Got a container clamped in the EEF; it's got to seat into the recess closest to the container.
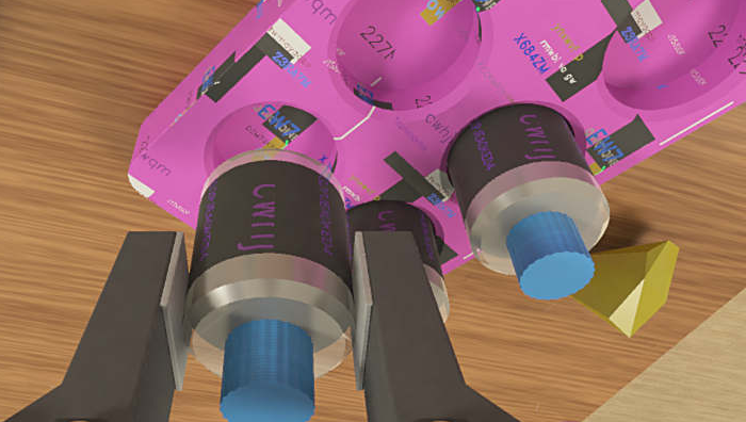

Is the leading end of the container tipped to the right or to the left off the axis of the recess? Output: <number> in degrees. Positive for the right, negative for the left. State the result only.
0
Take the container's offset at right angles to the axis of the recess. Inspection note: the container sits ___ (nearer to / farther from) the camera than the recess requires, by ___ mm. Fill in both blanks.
Nearer to, 9.7 mm
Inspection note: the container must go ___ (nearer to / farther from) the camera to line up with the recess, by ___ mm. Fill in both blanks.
Farther from, 9.7 mm
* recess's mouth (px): [274, 163]
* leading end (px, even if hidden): [272, 200]
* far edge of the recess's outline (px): [273, 210]
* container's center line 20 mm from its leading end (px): [271, 270]
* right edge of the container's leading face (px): [334, 202]
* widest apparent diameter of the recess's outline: 126 px
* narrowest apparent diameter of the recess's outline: 101 px
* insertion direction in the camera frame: [0.00, -0.72, 0.69]
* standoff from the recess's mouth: 25.5 mm
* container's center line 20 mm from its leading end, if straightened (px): [271, 270]
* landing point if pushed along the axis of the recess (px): [274, 130]
